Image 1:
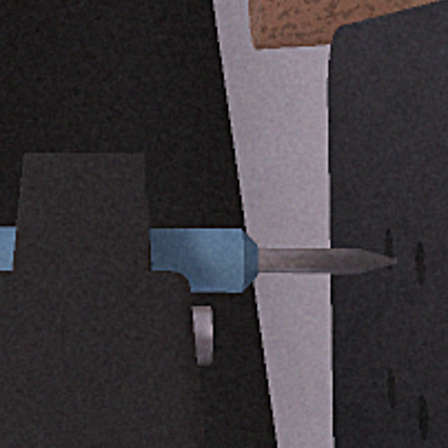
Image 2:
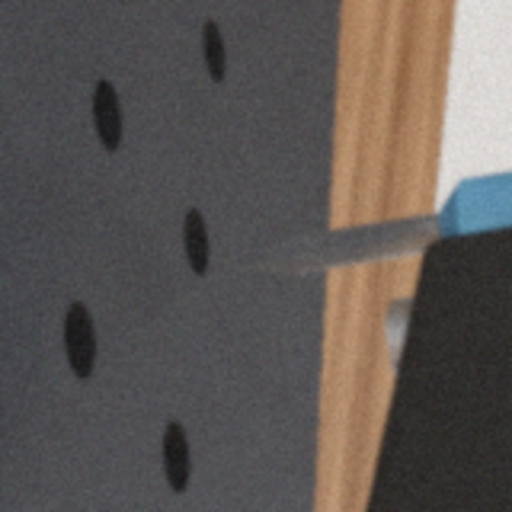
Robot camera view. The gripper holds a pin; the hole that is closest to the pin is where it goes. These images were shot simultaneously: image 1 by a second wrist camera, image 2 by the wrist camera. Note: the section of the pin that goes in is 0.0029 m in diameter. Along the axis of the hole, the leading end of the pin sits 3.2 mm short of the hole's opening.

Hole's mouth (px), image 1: (420, 263)
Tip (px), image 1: (396, 261)
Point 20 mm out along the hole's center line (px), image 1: (248, 266)
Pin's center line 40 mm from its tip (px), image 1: (47, 259)
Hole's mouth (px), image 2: (196, 241)
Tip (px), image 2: (237, 264)
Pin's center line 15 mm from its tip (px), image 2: (432, 232)
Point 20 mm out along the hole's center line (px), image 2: (453, 202)
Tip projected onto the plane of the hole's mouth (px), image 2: (197, 270)
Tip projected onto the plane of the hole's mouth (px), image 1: (424, 260)
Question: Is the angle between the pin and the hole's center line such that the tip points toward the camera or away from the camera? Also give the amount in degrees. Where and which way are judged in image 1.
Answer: Toward, 1°
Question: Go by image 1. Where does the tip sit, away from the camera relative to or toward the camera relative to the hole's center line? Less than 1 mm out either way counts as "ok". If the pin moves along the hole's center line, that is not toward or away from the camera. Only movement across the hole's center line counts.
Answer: Toward
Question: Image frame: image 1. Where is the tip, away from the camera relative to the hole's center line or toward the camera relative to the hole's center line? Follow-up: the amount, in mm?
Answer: Toward, 2.2 mm
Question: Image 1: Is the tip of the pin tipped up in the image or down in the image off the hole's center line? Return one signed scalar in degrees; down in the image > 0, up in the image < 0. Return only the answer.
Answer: +1
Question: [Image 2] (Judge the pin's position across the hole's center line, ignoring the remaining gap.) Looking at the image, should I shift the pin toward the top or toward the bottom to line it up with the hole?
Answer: Shift it toward the top of the image.
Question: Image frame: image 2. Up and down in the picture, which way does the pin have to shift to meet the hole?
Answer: Up
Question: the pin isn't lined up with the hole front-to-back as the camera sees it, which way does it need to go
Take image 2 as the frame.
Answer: back, away from the camera
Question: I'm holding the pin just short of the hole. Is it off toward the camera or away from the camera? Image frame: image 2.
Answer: It's off toward the camera.
